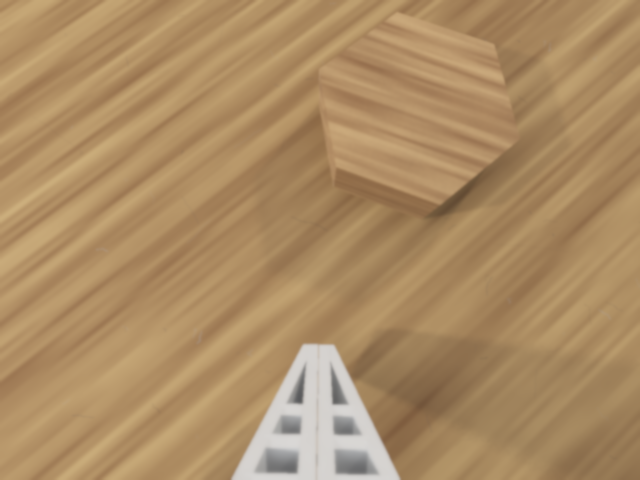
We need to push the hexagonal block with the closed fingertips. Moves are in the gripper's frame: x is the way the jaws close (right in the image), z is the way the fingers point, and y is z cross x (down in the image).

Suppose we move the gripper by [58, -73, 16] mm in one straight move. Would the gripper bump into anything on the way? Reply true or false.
false

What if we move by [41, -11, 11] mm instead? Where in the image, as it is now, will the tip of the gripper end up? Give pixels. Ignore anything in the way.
[452, 316]

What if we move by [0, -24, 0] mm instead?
[319, 291]
